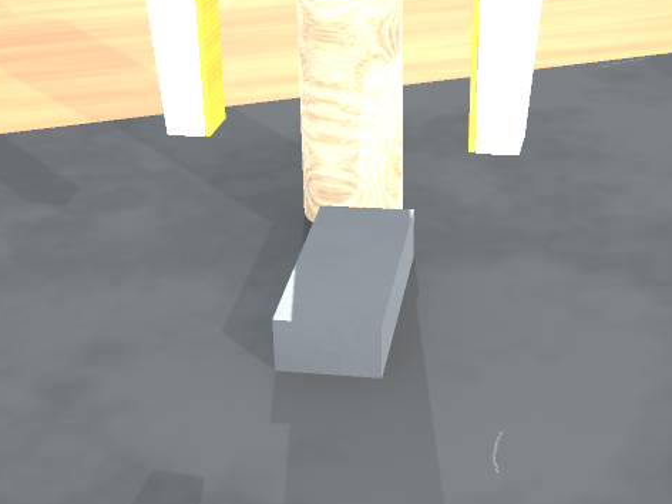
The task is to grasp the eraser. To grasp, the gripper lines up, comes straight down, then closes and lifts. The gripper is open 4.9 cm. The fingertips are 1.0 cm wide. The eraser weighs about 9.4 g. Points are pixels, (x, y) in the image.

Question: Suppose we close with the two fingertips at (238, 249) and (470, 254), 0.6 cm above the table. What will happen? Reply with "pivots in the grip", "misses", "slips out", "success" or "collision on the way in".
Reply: success
